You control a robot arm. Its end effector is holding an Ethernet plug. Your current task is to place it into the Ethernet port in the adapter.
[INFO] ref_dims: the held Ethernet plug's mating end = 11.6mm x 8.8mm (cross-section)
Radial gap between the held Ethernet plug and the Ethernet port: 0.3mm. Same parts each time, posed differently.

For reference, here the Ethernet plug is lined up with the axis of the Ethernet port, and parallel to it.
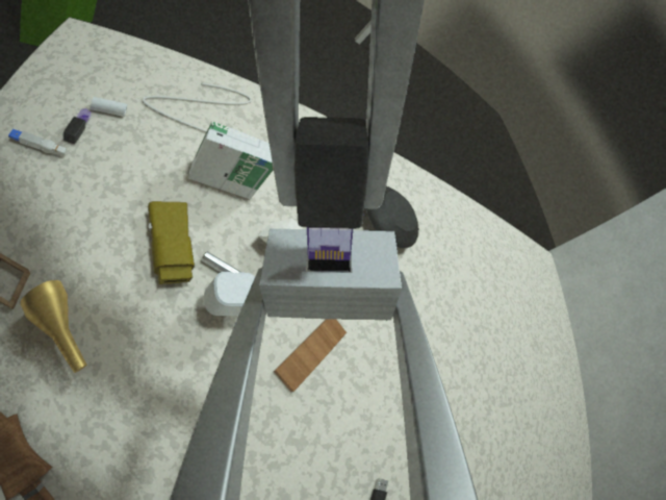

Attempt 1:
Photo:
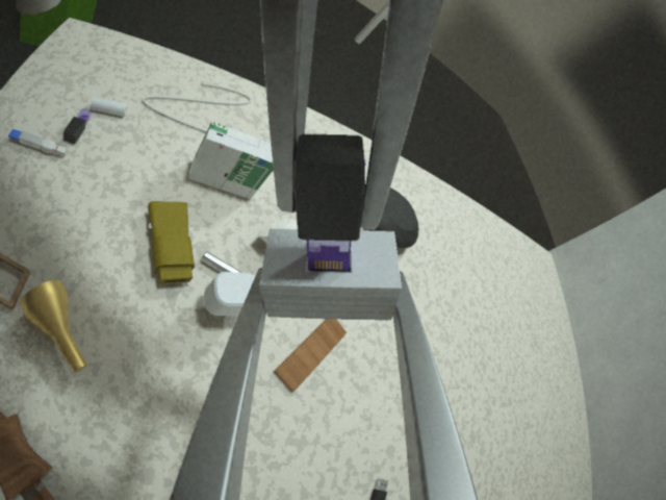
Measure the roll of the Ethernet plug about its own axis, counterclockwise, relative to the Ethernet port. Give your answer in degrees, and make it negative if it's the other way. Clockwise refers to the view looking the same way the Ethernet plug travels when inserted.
0
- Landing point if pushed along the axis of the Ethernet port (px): (328,261)
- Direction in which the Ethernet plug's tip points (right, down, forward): [-0.02, 0.65, 0.76]
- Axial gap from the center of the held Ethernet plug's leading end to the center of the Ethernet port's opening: 0.2 mm

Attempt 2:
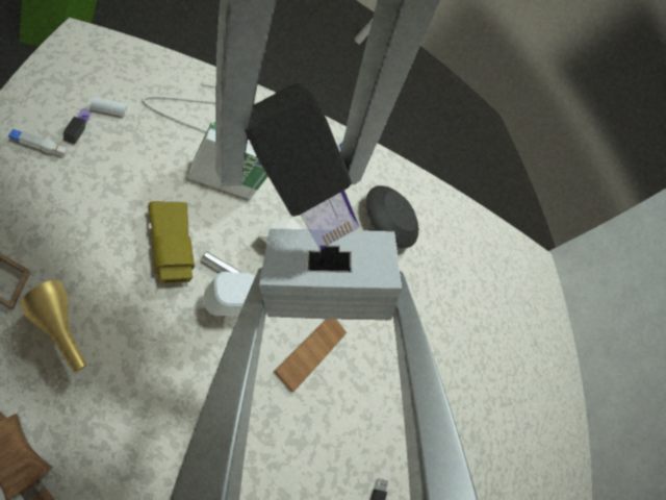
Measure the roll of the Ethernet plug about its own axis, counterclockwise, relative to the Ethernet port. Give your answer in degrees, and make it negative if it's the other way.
24
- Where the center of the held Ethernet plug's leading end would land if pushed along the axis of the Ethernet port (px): (334,263)
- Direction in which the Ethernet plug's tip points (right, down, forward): [0.32, 0.62, 0.71]
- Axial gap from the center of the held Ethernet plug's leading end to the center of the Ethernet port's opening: 13.3 mm

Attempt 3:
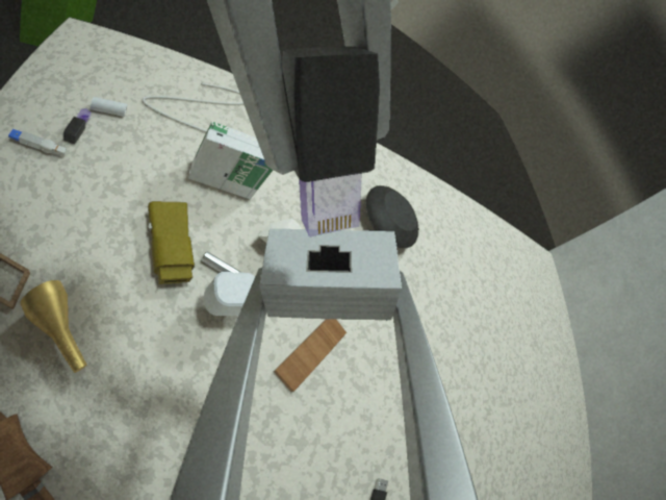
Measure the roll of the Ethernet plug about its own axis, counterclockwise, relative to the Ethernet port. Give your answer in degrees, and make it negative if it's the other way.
20
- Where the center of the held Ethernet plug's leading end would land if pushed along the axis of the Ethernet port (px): (328,282)
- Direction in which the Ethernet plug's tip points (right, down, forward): [0.00, 0.76, 0.65]
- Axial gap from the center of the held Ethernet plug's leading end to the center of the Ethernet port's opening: 22.6 mm
